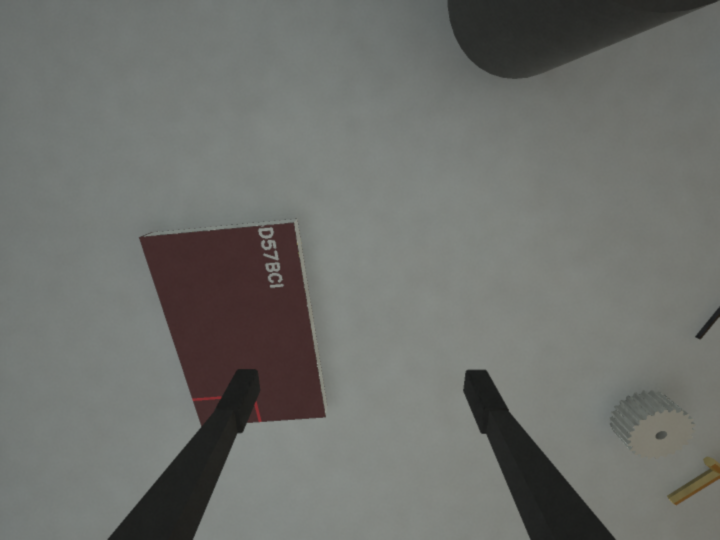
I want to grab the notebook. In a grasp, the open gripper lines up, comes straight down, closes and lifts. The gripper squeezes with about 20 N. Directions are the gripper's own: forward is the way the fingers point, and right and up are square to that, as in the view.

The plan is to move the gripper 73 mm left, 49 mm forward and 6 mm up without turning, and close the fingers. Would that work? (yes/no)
yes

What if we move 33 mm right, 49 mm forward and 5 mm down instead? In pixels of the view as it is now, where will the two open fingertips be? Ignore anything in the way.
(334, 336) and (493, 336)

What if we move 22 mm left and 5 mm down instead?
(215, 389) and (417, 389)
